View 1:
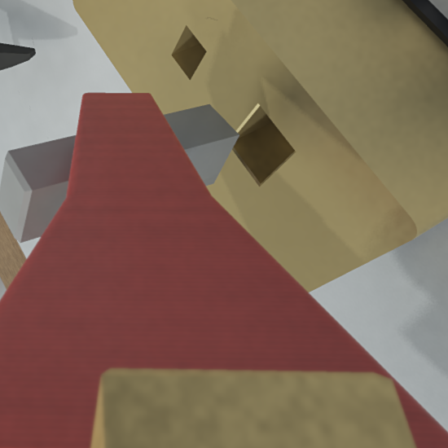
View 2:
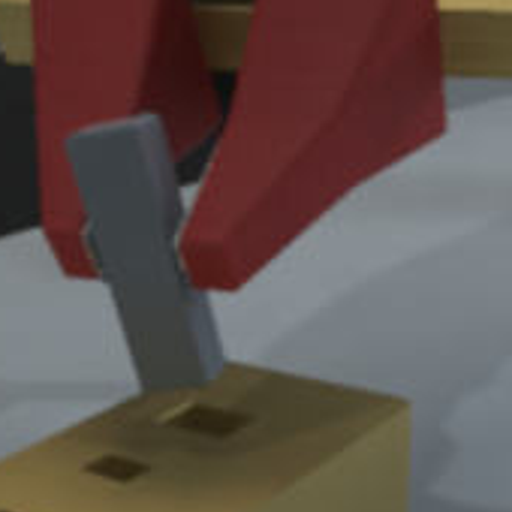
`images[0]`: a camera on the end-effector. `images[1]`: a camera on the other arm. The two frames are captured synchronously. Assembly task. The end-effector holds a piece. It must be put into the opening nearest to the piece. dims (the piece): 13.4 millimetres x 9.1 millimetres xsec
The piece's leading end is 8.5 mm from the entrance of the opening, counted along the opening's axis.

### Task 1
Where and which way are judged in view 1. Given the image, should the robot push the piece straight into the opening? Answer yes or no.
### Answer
No. Tilt the piece's tail end 7.7° toward the bottom of the picture and 8.8° to the far side, pivoting on its leading end. Twist it 14.7° clockwise, as seen from its tail end. Move the piece 4 mm toward the bottom of the picture. Then guide it straight in.
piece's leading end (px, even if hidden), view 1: (214, 143)
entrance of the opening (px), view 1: (258, 146)
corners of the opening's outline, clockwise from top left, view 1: (258, 106), (293, 151), (259, 184), (228, 143)
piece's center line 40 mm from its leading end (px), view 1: (34, 192)
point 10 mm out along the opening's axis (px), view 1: (219, 165)
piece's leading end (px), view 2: (185, 382)
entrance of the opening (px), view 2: (207, 419)
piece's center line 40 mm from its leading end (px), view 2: (119, 154)
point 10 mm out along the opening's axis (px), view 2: (203, 368)
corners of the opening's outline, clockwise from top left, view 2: (157, 420), (193, 402), (256, 417), (222, 437)
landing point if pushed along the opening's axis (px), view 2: (189, 425)
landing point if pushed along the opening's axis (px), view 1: (248, 127)
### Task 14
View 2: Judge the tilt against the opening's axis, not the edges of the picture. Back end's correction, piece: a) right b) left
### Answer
a
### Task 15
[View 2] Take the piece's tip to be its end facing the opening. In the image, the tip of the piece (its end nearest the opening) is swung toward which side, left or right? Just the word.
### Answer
right
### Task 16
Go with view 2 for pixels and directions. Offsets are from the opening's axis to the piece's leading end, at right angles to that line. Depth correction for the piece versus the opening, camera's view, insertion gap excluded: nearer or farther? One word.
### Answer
farther
